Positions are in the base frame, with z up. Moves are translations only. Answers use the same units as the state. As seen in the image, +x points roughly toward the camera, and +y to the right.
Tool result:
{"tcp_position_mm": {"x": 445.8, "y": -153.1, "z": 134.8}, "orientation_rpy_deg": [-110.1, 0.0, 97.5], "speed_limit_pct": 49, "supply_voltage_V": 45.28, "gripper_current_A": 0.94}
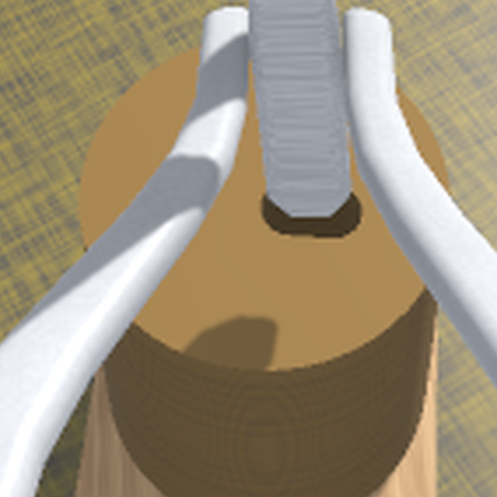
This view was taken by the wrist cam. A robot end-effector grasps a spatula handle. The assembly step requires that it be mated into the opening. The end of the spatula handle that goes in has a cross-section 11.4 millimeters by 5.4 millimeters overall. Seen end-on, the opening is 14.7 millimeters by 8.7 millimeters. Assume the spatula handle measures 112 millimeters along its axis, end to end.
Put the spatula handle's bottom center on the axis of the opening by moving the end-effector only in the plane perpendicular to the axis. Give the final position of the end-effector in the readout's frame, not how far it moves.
{"x": 438.7, "y": -153.8, "z": 134.8}
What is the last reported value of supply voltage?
45.28 V
